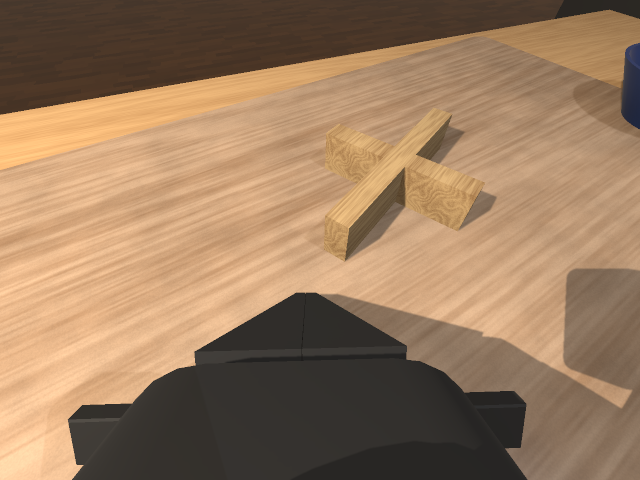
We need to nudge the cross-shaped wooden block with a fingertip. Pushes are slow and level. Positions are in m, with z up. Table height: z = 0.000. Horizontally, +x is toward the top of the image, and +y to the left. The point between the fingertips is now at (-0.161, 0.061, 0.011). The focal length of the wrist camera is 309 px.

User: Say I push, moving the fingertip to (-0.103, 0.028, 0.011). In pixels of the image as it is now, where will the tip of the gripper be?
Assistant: (361, 223)

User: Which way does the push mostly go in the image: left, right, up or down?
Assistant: up

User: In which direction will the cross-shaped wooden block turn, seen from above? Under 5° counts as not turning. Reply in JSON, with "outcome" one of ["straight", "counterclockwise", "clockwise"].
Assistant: {"outcome": "straight"}

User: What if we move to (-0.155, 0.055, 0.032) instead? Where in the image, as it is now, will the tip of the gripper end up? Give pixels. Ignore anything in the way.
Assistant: (317, 274)

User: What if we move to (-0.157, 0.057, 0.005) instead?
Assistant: (313, 303)

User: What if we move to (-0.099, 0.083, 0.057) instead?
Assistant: (266, 156)

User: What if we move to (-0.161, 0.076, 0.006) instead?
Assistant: (279, 309)

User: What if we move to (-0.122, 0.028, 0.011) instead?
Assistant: (364, 246)
